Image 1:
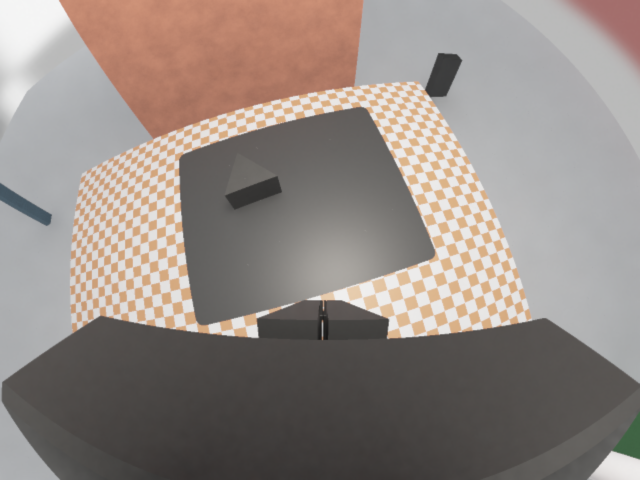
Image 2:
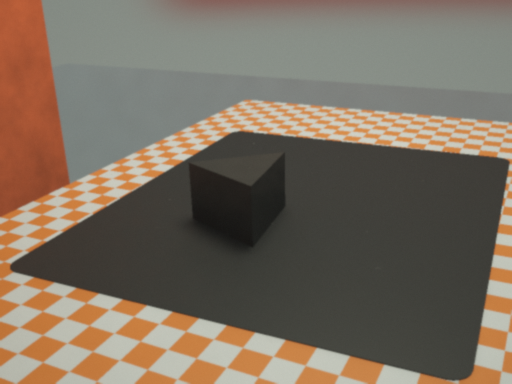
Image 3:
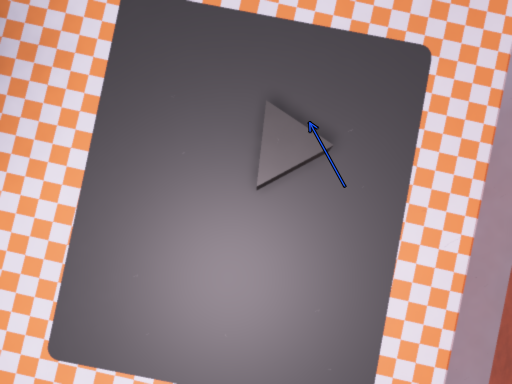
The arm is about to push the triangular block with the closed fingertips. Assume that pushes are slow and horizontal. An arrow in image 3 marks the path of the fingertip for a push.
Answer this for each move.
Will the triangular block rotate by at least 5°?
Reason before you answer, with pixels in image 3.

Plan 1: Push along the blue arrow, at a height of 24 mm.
Center of mass: [284, 147]
Path: [344, 186] to [309, 122]
Looking along the push, its line passes 27 mm right of the center of mass.
Pushing on the right turns it counterclockwise.
Answer: Yes.
